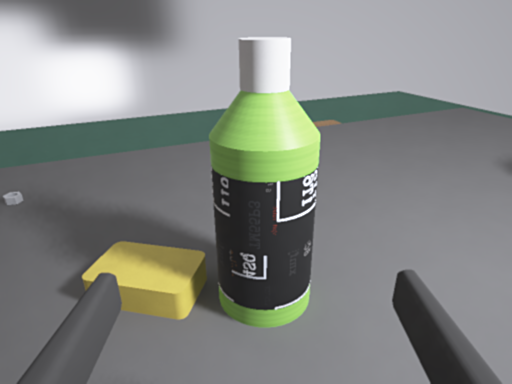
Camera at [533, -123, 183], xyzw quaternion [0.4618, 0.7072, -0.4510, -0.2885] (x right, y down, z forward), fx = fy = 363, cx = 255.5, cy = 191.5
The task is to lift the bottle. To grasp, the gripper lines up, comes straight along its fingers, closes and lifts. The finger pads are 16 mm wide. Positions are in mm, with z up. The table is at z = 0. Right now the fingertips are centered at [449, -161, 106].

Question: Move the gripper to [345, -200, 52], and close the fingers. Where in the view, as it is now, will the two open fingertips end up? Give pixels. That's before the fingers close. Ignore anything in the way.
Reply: [201, 240] and [334, 239]

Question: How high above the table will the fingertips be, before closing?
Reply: 52 mm

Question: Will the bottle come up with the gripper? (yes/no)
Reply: yes

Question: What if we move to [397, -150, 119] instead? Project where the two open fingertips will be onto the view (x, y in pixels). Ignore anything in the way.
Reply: [224, 192] and [438, 190]

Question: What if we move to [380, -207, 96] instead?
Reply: [148, 201] and [312, 199]

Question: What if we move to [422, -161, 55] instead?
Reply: [183, 342] and [382, 340]

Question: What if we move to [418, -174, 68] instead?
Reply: [161, 305] and [357, 304]
